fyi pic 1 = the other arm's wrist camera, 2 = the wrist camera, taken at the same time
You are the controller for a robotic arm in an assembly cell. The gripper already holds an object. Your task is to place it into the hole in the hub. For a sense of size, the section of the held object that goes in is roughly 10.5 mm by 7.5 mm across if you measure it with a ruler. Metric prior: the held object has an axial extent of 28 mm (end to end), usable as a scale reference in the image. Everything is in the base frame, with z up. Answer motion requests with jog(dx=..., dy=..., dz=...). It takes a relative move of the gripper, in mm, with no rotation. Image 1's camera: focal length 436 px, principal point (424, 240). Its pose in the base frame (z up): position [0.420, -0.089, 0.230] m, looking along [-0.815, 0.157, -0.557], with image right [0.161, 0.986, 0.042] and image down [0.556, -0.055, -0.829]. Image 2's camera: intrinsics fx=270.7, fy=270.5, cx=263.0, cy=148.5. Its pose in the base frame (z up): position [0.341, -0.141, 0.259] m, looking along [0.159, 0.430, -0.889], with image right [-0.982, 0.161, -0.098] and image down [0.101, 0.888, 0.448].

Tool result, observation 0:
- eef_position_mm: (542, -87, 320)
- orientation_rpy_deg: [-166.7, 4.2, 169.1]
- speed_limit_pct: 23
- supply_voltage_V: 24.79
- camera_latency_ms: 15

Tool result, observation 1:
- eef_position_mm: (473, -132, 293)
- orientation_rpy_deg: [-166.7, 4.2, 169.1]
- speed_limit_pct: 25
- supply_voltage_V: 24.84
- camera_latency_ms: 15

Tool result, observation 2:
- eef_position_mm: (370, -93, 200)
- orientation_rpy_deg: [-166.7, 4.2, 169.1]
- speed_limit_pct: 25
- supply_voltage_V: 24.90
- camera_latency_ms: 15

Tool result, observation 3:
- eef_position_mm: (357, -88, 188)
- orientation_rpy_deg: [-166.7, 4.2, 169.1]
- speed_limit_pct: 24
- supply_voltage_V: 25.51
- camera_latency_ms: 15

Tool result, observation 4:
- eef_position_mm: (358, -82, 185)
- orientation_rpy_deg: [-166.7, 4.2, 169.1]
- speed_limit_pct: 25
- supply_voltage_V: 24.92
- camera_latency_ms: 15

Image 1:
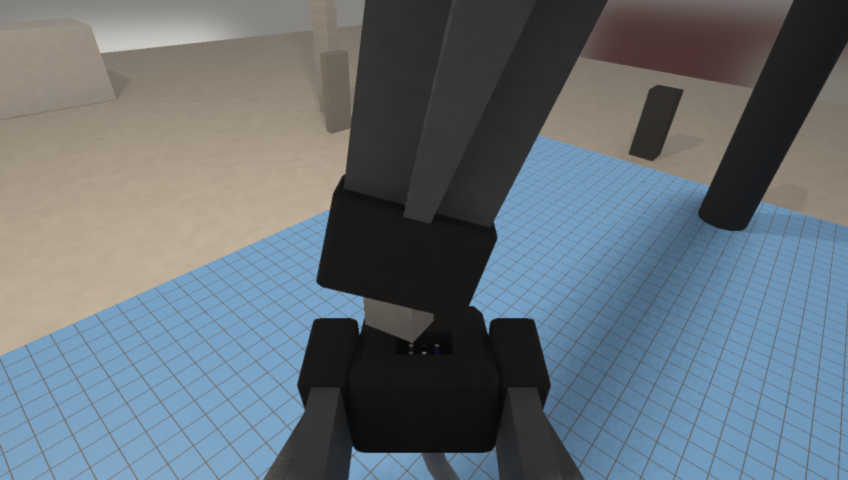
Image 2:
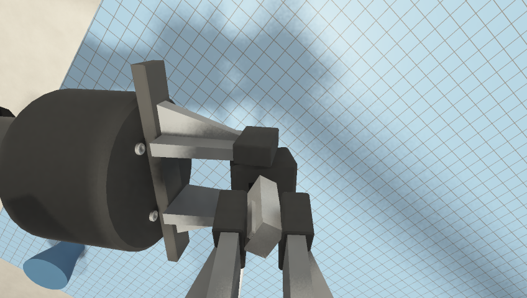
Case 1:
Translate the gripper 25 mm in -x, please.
jog(dx=-25, dy=0, dz=0)
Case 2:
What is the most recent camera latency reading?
15 ms
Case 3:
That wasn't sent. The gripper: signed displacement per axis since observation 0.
(-184, 5, -135)
